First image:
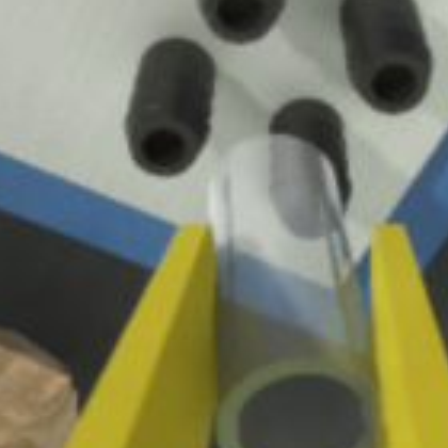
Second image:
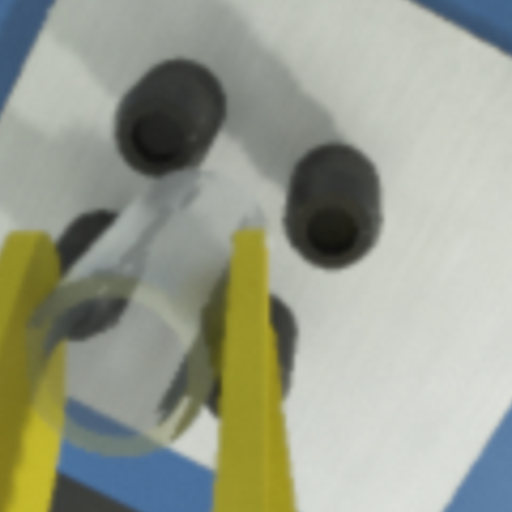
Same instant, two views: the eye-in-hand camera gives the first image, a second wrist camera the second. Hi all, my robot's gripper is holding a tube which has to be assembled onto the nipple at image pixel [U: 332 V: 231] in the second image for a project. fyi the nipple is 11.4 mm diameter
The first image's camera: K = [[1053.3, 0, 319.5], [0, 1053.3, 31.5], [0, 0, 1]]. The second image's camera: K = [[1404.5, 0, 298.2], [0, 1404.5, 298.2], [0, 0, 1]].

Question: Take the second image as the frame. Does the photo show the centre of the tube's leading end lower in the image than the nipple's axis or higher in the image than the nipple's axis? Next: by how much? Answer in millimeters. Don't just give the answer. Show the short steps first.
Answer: Leading end at x=198, y=240, nipple at x=332, y=231
Gap along the axis ≈ 8.1 mm
Pushed straight on, it lands at x=205, y=221
Its miss has a component of 9.4 px up in the image
Scale that way ≈ 8.81 px/mm
Offset = 9.4 / 8.81 = 1.1 mm
Final answer: higher, 1.1 mm
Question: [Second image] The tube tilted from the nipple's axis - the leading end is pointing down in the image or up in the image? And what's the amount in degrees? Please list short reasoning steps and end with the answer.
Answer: Leading end at x=198, y=240
30 mm back along its center line: x=137, y=333
If it were straight, that would be at x=159, y=332
The difference has a component of 1.0 px down in the image
At about 11.23 px/mm, that's 1.0 / 11.23 = 0.1 mm
Its back end leans asin(0.1 / 30) = 0° that way
Final answer: 0°
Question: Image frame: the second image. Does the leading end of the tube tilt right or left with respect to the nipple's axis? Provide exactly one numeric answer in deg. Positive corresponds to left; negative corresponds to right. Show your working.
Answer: Leading end at x=198, y=240
30 mm back along its center line: x=137, y=333
If it were straight, that would be at x=159, y=332
The difference has a component of 22.5 px left
At about 11.8 px/mm, that's 22.5 / 11.8 = 1.9 mm
Its back end leans asin(1.9 / 30) = 4° that way, so its leading end points right
Final answer: -4
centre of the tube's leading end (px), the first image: x=272, y=187
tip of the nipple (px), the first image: x=163, y=147
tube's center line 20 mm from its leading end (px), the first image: x=285, y=292
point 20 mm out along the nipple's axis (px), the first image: x=147, y=241
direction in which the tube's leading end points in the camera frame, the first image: [-0.11, -0.42, 0.90]
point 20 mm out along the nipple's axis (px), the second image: x=328, y=284
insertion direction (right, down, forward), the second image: [0.04, -0.30, 0.95]
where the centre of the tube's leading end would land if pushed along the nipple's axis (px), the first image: x=272, y=153
